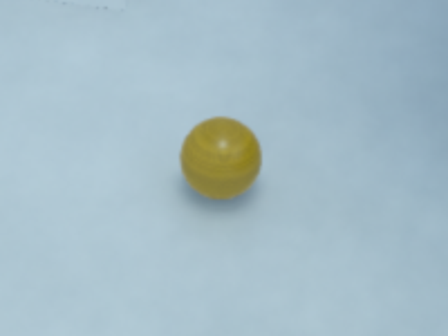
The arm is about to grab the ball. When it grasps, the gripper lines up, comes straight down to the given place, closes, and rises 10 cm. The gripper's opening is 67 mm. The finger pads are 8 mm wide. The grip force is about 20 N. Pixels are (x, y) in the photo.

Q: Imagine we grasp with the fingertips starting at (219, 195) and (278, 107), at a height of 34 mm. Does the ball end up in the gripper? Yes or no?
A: No
